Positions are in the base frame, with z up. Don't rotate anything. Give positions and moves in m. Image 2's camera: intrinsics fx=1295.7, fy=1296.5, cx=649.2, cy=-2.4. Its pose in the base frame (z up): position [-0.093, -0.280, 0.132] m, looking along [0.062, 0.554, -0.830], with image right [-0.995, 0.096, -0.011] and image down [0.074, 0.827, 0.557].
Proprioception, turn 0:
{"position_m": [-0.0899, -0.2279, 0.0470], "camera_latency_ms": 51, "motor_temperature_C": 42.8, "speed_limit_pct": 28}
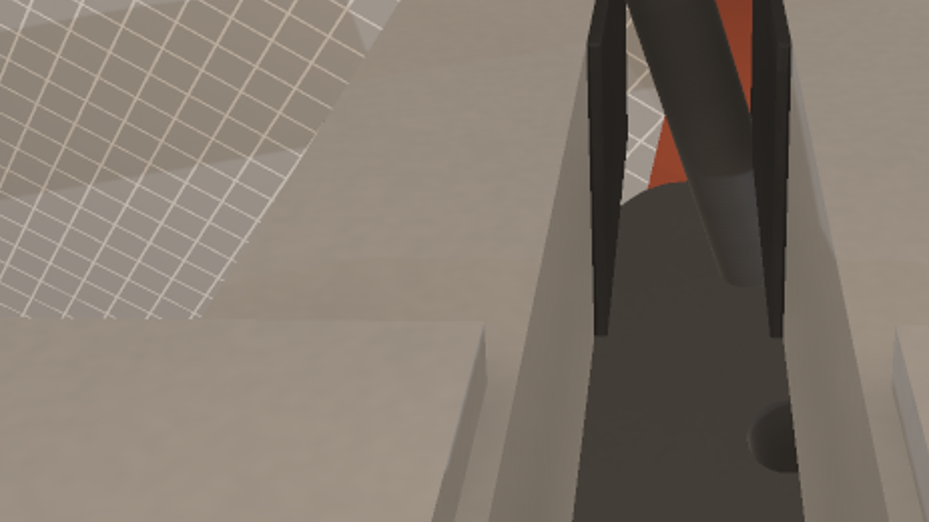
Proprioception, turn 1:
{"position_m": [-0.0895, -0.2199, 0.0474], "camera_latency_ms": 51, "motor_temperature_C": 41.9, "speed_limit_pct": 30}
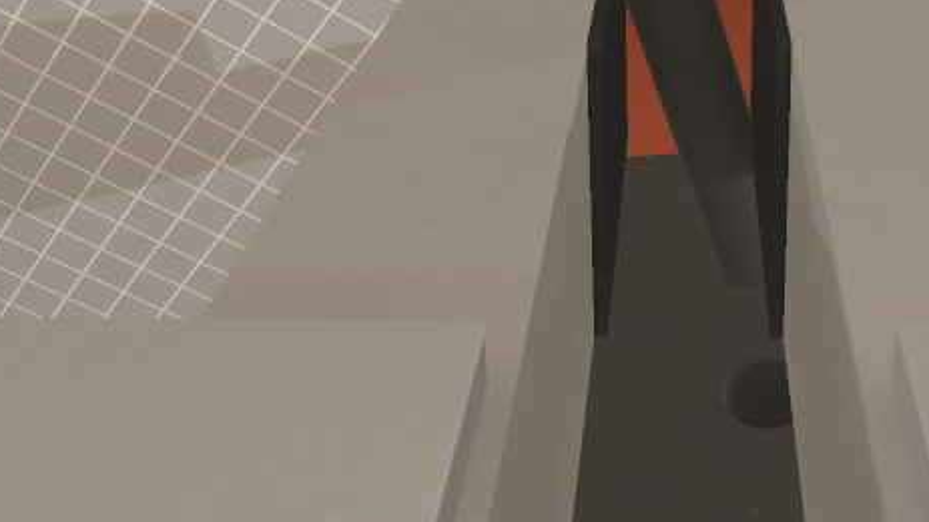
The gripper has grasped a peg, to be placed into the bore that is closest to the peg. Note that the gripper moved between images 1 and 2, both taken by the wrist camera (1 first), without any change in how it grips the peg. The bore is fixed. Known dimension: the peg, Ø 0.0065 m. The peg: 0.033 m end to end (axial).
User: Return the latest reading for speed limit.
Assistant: 30%
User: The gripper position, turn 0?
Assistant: [-0.0899, -0.2279, 0.0470]
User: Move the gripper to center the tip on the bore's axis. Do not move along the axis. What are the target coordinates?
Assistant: [-0.0895, -0.2199, 0.0465]
